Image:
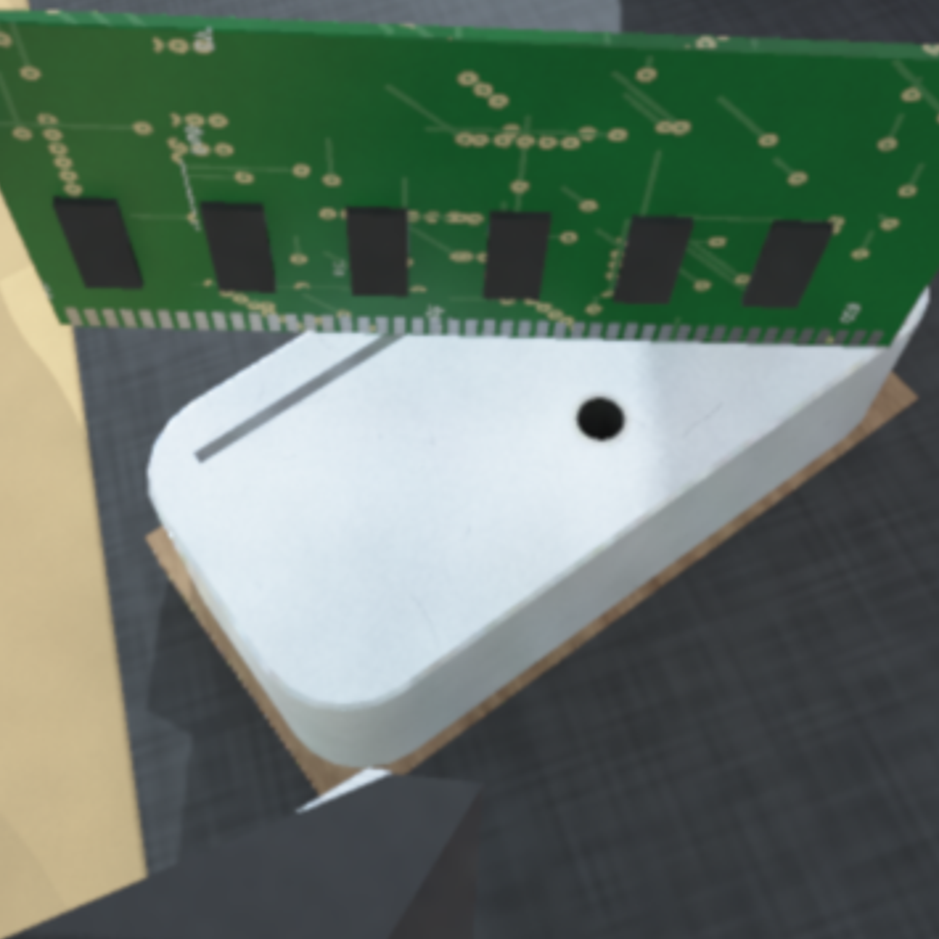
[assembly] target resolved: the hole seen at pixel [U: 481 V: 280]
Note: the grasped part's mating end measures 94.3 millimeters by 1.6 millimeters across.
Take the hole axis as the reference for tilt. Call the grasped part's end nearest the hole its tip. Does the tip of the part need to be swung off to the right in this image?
Yes.
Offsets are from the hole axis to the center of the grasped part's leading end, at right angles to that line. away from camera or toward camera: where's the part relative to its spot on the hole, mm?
toward camera, 26.7 mm
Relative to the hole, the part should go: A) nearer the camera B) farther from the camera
B
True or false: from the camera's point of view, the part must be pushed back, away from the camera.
True
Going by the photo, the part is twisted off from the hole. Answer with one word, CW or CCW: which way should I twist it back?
CCW
